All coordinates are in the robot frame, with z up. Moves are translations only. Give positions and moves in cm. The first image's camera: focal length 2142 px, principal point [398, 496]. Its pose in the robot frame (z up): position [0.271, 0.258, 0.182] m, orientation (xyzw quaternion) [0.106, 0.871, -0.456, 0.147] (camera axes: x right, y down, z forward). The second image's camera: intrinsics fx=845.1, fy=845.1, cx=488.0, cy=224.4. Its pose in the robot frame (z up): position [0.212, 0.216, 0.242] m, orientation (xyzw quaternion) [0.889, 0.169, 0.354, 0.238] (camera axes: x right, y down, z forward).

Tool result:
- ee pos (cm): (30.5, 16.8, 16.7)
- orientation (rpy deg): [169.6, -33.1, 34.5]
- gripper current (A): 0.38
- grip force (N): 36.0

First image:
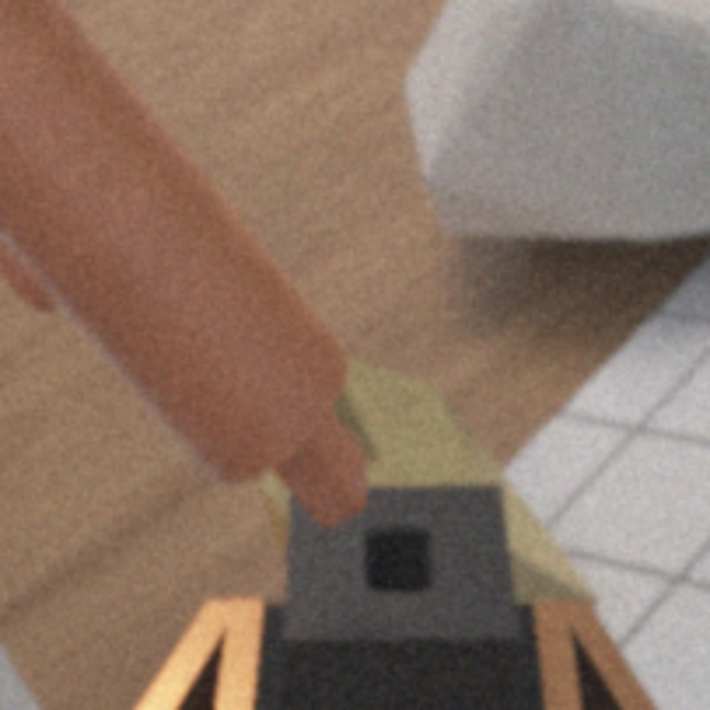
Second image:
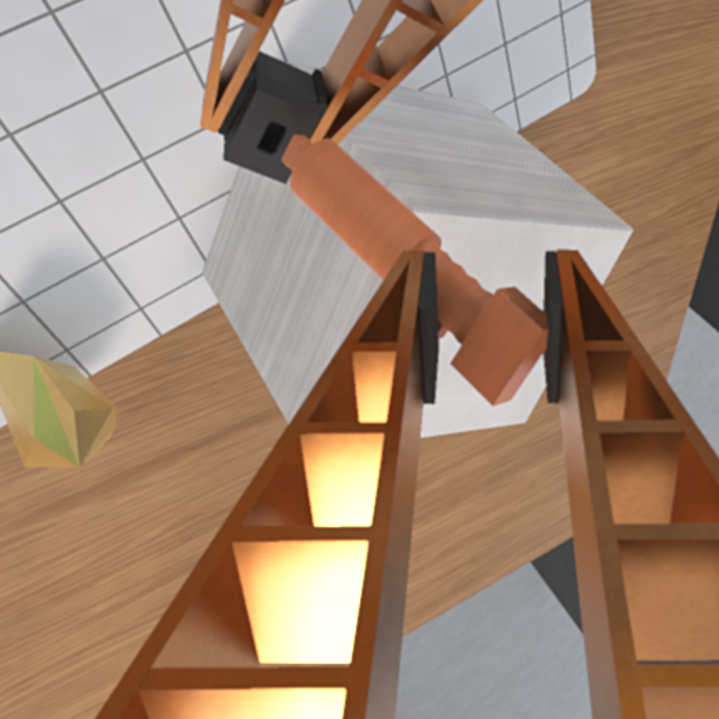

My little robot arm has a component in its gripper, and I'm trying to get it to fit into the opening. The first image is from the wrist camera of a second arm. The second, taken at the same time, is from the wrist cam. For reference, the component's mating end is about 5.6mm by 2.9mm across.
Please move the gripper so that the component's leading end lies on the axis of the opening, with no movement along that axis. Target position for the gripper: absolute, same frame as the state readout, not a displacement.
(30.2, 16.6, 16.6)
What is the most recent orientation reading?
[169.6, -33.1, 34.5]
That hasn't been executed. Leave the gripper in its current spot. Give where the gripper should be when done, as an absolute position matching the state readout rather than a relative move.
(30.5, 16.8, 16.7)
